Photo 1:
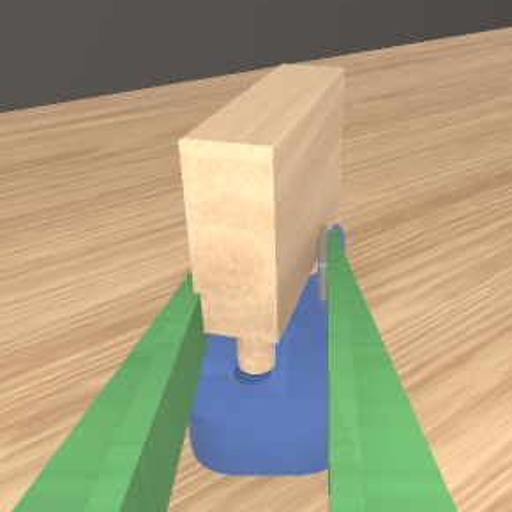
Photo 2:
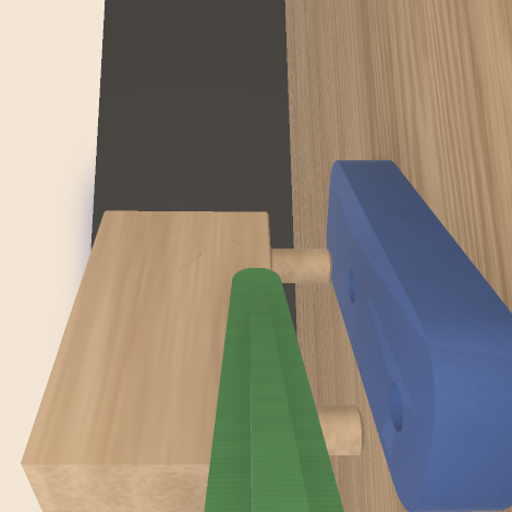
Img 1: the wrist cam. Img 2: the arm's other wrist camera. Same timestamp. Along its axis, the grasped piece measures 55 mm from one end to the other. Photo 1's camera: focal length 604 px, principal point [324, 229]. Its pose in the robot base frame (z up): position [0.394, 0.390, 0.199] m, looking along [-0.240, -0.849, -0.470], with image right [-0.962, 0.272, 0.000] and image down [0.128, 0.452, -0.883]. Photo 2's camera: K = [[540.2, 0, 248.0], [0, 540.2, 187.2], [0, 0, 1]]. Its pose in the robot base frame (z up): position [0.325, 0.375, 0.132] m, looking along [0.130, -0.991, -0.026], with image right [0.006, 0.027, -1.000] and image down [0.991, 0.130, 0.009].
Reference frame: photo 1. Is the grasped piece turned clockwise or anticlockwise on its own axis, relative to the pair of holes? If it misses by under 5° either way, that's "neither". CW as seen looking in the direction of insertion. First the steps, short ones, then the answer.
Across its leading end, its midline runs from [267, 309] to [298, 313]
Matched to the pair of holes, that would run from [267, 311] to [298, 311]
So it's rolled about 13° clockwise
Answer: clockwise
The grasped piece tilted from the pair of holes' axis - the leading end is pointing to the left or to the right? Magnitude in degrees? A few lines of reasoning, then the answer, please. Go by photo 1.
Leading end at [282, 311]
50 mm back along its center line: [278, 118]
If it were straight, that would be at [275, 119]
The difference has a component of 3.3 px to the right
At about 4.7 px/mm, that's 3.3 / 4.7 = 0.7 mm
Its back end leans asin(0.7 / 50) = 1° that way, so its leading end points to the left
Answer: left, 1°
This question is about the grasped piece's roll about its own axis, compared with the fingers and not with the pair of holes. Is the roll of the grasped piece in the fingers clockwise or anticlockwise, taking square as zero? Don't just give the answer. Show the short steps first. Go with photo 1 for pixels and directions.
Across its leading end, its midline runs from [267, 309] to [298, 313]
Square in the fingers, that would run from [267, 311] to [298, 311]
So it's rolled about 13° clockwise
Answer: clockwise
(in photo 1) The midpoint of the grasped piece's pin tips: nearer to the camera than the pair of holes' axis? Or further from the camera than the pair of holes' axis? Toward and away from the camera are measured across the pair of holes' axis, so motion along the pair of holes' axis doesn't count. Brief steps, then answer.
Photo 1: leading end at [282, 311], pair of holes at [260, 319]
Photo 2: leading end at [342, 335], pair of holes at [370, 337]
Let g be the gap along the axis, d the offset away from photo 1's camera, and s the offset to the right in photo 1
s ≈ 5.9 mm
In photo 1 it looks 1.6 mm out along the axis: 0.81 g + 0.59 d - 0.01 s = 1.6
In photo 2 it looks -0.3 mm across the axis (down is positive): -0.54 d - 0.84 s = -0.3
Solving: g = 8.3 mm, d = -8.6 mm
Answer: nearer
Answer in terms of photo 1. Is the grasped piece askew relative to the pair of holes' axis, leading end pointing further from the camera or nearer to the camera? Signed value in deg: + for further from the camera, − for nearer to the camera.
-1
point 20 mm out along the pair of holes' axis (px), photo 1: [256, 255]
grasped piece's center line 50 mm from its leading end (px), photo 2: [101, 335]
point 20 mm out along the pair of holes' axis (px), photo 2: [282, 338]
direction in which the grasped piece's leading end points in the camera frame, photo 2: [1.00, 0.01, 0.02]
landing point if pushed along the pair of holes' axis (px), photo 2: [382, 335]
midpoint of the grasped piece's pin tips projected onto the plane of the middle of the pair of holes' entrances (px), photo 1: [284, 338]
